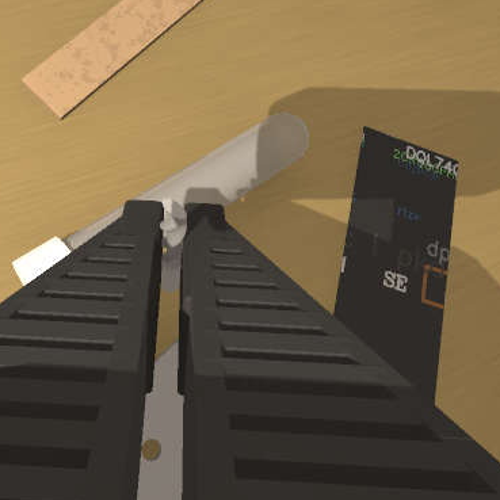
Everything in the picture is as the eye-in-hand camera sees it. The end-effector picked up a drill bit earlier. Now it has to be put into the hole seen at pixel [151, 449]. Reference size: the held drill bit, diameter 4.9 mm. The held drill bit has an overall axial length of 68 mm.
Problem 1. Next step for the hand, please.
Tilt the drill bit's tail end 13.7° right, pivoting on its leading end. Move the drill bit 4 mm left and 44 mm toward the bottom of the picture. Then slide it straight in.

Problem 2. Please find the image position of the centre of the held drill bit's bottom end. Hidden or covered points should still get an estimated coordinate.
[170, 284]

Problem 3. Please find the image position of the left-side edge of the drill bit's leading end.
[163, 284]

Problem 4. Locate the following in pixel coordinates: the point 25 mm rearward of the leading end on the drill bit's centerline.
[171, 265]

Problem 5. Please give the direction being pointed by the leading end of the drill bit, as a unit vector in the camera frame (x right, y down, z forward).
[0.01, 0.28, 0.96]

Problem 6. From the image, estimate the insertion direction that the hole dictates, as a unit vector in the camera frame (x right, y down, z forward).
[-0.23, 0.25, 0.94]

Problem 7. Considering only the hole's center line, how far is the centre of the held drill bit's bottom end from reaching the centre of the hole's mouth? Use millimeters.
Can't tell exactly from nearly end-on: probably 0 to 16 mm. A look from the side would settle it.

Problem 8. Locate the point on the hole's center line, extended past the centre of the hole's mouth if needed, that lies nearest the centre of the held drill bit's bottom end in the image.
[156, 453]

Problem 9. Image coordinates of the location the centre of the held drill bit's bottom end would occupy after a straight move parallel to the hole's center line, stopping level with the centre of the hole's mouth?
[165, 287]
